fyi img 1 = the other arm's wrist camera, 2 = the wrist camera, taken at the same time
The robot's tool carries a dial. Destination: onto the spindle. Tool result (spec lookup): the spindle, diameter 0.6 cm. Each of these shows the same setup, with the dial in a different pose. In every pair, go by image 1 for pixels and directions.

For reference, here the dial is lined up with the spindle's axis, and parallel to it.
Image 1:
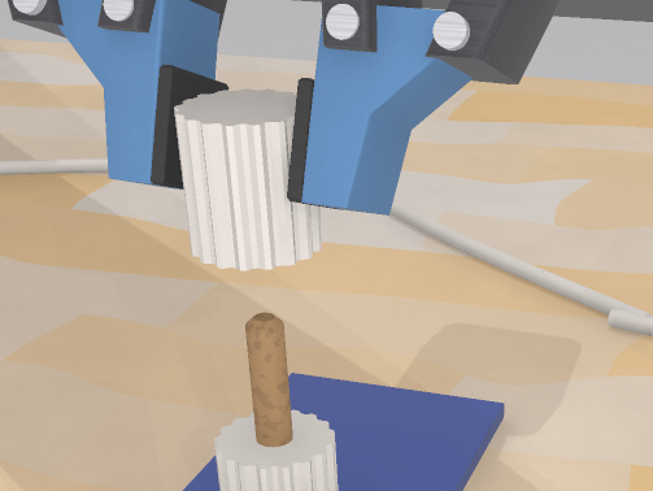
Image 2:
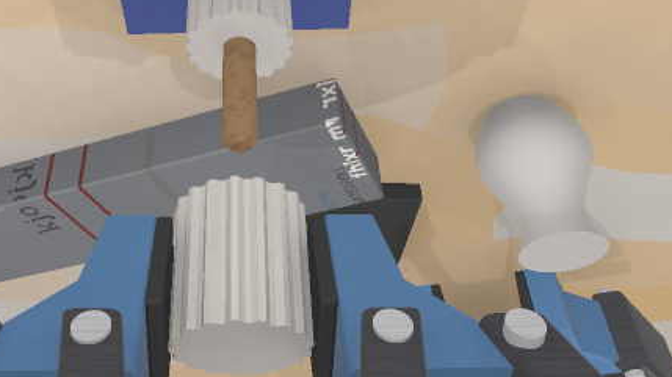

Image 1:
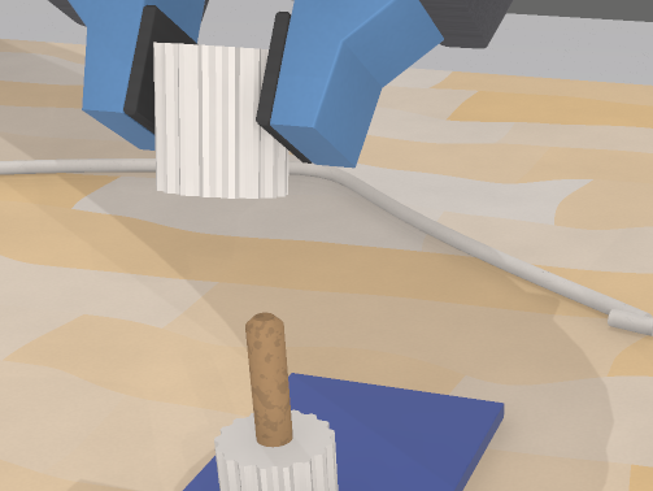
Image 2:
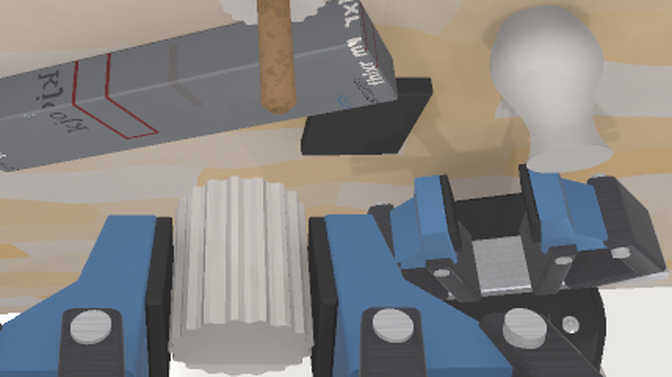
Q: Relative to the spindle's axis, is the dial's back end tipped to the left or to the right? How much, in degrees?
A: 6° right

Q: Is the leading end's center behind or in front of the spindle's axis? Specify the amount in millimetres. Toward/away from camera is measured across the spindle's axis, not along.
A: 6.8 mm behind

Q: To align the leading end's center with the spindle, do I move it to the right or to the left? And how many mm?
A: 4.4 mm right

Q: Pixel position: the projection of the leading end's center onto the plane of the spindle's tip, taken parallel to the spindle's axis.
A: (234, 301)

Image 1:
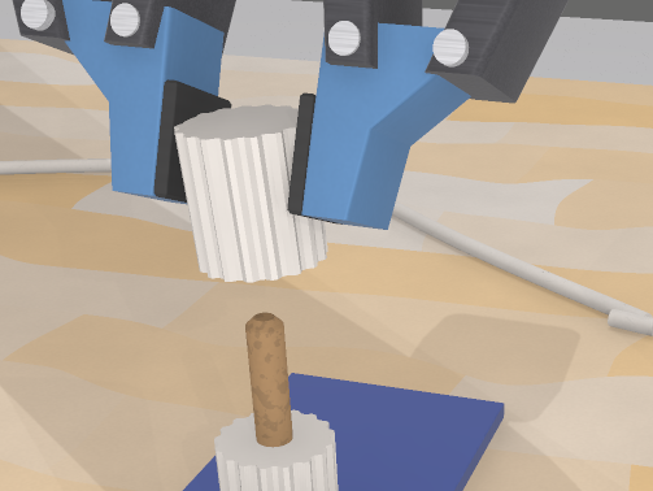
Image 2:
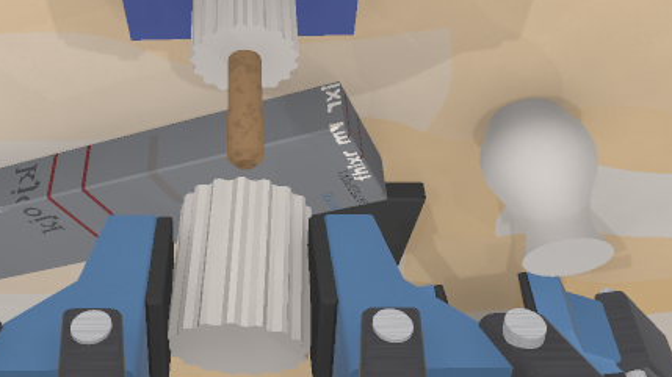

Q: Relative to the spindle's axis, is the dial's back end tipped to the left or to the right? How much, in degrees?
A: 3° left

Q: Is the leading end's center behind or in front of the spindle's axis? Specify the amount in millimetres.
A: 1.3 mm behind

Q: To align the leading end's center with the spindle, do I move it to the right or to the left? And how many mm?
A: 0.8 mm left

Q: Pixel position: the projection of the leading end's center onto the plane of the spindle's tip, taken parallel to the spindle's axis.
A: (268, 313)

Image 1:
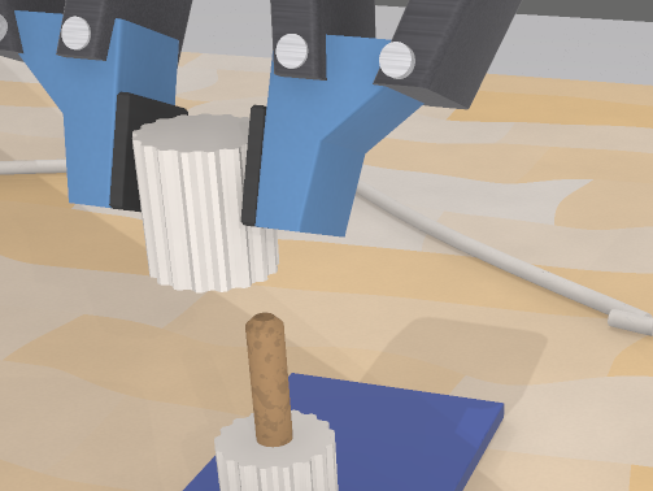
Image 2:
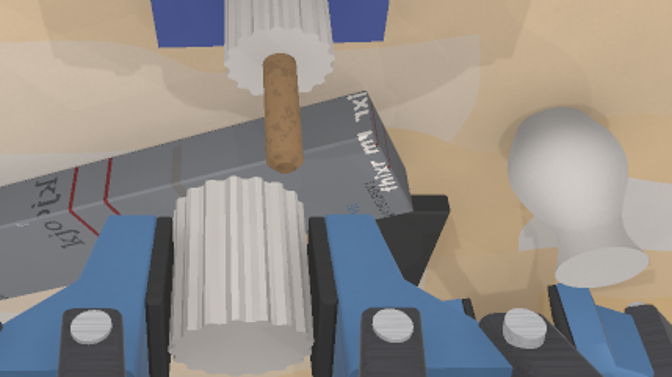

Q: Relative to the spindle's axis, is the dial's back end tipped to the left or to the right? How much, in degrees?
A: 1° right

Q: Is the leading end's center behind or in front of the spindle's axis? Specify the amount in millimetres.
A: 3.4 mm behind

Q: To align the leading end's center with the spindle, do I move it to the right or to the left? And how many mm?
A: 6.7 mm right

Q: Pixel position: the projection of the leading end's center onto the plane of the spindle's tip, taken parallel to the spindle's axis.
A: (219, 311)

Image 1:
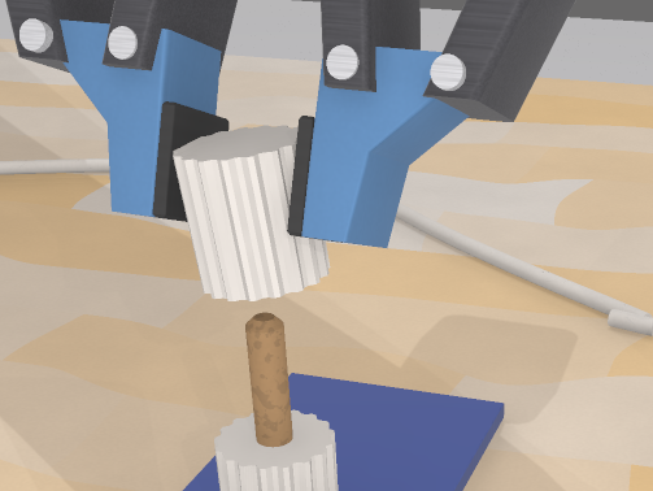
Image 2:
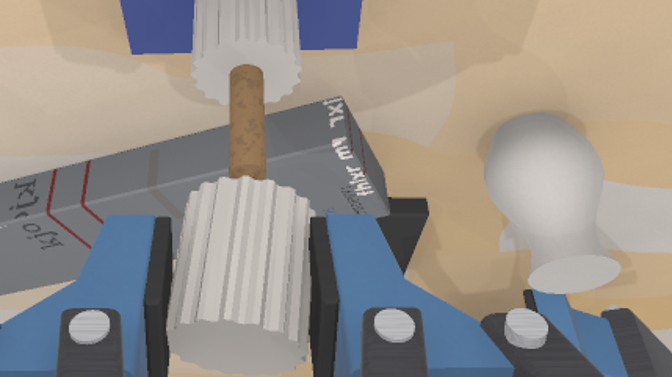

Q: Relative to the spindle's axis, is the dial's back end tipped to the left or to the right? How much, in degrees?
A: 6° left

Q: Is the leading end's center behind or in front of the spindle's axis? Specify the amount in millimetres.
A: 1.0 mm behind

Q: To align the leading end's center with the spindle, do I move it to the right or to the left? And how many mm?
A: 1.0 mm left

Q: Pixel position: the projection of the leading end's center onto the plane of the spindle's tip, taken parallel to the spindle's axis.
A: (269, 313)
